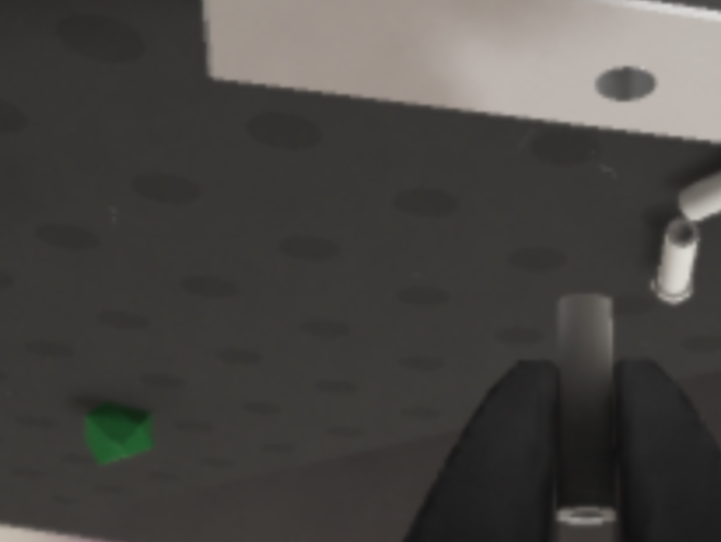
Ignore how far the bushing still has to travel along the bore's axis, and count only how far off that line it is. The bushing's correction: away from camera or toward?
Toward the camera.
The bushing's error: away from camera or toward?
Away from the camera.
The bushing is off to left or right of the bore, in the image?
Left
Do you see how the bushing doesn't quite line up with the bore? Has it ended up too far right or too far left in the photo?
It's ended up too far left.
